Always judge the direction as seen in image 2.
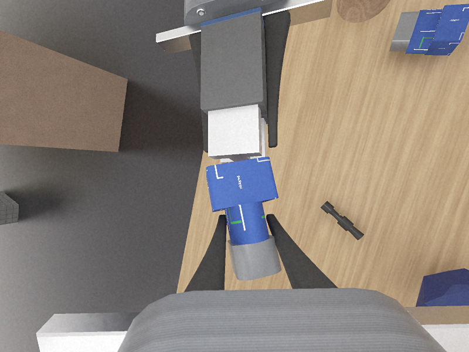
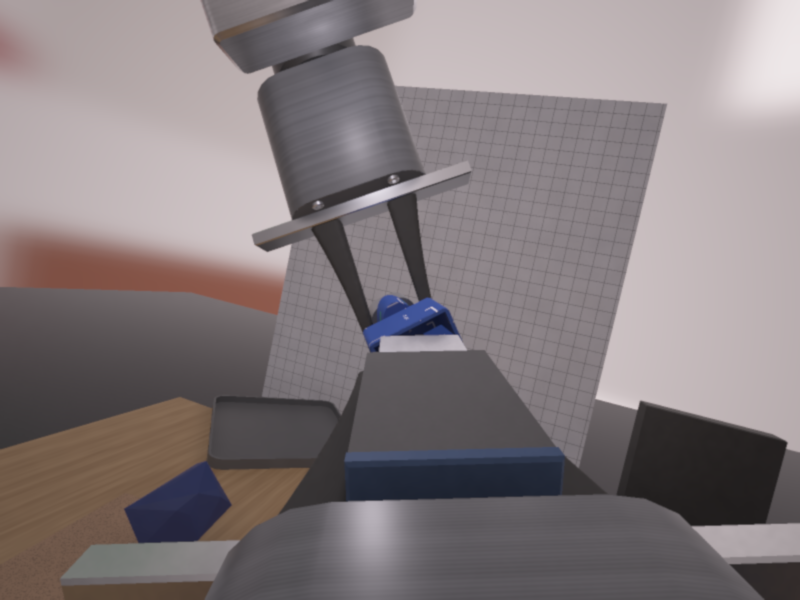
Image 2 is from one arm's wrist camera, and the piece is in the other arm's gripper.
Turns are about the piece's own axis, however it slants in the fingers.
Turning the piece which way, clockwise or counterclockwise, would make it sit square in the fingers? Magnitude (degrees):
6° clockwise
